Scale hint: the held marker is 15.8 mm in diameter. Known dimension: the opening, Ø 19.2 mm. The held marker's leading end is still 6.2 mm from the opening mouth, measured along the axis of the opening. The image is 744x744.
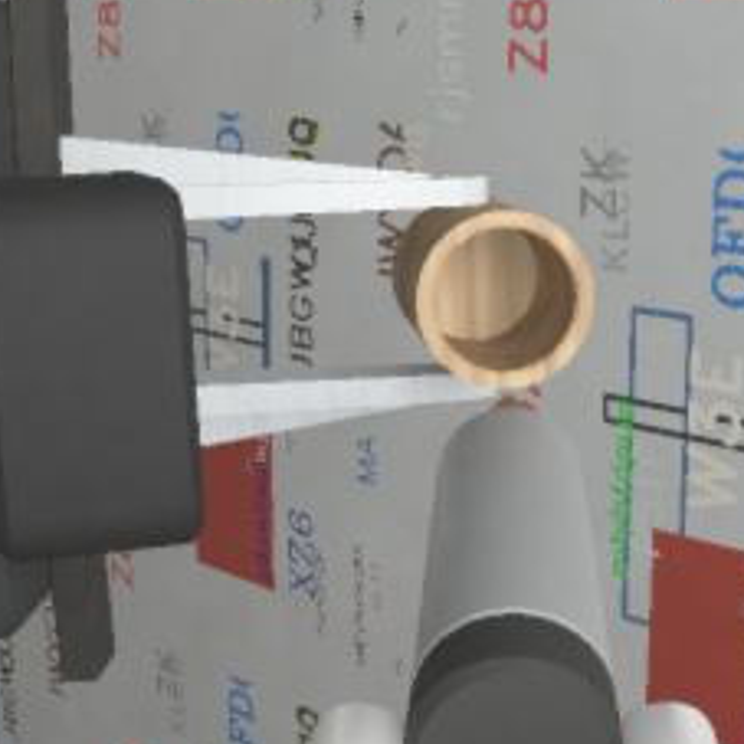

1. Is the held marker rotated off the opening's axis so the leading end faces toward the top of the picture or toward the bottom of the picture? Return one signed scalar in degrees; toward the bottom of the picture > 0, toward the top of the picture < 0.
-4
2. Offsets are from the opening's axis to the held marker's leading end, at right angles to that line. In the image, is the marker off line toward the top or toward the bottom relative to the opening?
Toward the bottom
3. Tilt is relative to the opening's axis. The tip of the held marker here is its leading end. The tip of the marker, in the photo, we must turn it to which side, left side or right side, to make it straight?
left
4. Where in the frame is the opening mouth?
[505, 300]
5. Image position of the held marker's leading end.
[508, 400]
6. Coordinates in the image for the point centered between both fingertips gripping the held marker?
[512, 735]
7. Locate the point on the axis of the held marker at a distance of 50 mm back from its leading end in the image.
[509, 526]
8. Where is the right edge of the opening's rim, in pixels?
[576, 299]
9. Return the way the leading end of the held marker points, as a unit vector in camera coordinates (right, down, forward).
[0.00, -0.17, 0.99]
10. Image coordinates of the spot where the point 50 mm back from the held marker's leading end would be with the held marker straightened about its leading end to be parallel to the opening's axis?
[589, 490]
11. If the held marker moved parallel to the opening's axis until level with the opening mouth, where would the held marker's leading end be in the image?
[500, 391]
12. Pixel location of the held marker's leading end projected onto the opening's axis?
[513, 306]
